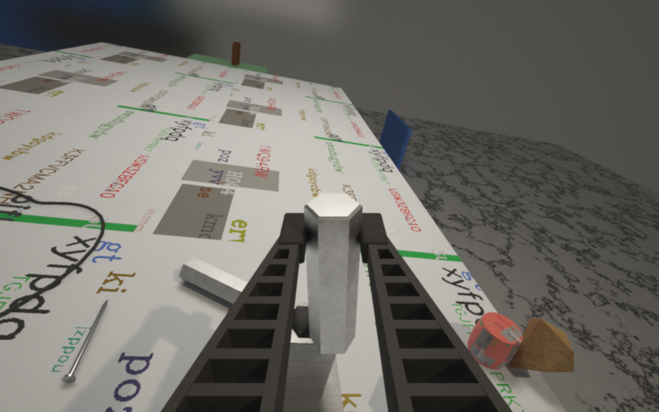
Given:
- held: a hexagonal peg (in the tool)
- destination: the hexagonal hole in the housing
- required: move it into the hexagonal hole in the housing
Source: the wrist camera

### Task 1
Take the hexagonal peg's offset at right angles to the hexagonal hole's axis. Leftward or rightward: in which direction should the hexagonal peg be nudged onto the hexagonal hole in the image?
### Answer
Leftward
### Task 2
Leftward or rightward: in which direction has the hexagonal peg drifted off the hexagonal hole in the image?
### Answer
Rightward
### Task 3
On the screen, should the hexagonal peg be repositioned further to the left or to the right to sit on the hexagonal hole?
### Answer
It should be repositioned further to the left.
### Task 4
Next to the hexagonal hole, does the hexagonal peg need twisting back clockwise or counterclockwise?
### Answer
counterclockwise
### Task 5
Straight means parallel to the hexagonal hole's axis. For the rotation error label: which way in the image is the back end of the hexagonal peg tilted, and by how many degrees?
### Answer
Left, 11°
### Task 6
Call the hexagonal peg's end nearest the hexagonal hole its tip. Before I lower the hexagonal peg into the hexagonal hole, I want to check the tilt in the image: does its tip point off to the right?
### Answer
Yes
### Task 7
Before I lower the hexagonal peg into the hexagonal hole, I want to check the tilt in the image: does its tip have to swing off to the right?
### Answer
No
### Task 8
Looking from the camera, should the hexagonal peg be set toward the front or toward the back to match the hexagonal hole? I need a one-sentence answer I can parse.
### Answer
It should be set toward the back.
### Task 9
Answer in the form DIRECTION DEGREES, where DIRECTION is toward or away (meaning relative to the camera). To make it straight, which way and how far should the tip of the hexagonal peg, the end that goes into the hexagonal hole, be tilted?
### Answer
toward 3
